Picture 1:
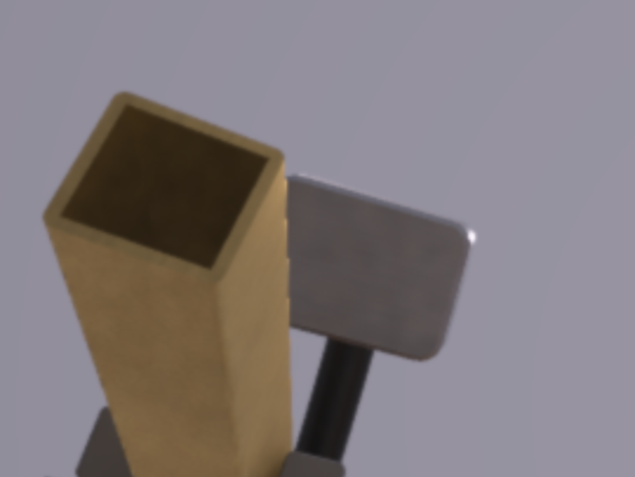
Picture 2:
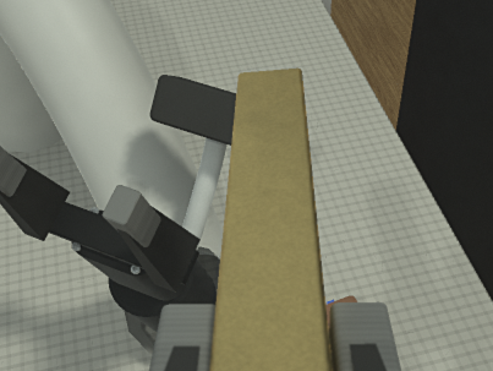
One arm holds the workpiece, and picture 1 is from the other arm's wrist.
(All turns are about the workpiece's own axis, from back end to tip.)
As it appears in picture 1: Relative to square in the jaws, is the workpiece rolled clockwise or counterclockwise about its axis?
clockwise

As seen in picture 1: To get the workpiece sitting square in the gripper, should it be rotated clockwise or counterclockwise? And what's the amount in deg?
counterclockwise, 5°

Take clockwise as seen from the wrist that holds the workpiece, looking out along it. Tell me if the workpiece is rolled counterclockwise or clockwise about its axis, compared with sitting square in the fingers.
counterclockwise
